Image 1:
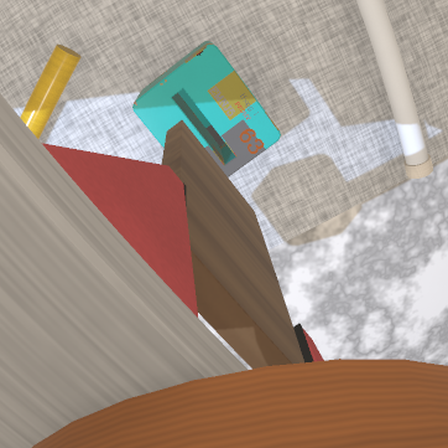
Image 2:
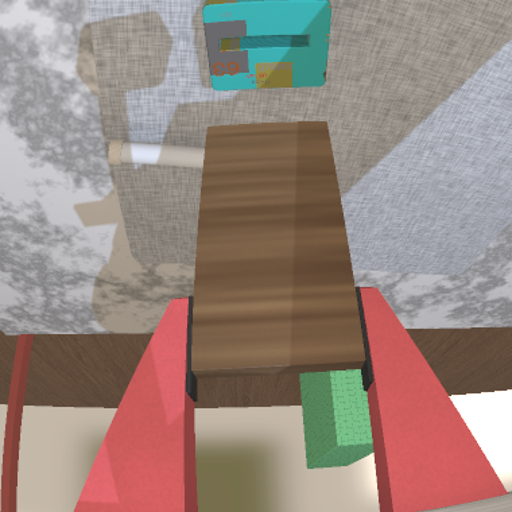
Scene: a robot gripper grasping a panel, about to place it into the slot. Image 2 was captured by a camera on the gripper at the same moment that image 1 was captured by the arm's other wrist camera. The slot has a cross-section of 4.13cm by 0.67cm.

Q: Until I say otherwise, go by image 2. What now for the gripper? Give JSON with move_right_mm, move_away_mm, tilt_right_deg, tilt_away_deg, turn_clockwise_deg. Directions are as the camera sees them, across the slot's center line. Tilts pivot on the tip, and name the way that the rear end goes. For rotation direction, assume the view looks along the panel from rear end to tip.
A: {"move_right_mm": 0.1, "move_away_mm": 0.0, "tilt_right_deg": 0, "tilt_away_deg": 0, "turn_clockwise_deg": 0}
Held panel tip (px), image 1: (212,172)
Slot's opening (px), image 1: (204,127)
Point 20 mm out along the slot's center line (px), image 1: (206,138)
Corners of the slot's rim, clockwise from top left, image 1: (171,97), (183,88), (236,156), (224,165)
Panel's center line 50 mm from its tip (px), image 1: (223,238)
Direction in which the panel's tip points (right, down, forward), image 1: [0.00, -0.31, 0.95]
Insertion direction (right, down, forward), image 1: [0.00, -0.31, 0.95]
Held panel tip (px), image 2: (267,129)
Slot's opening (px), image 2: (264,42)
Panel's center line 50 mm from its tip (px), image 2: (272,243)
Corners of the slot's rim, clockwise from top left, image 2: (218,39), (309,35), (309,47), (220,51)
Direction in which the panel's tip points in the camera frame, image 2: [-0.07, -0.90, 0.42]
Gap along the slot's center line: 67.5 mm
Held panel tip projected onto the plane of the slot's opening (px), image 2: (264,42)
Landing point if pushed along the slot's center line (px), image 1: (204,127)
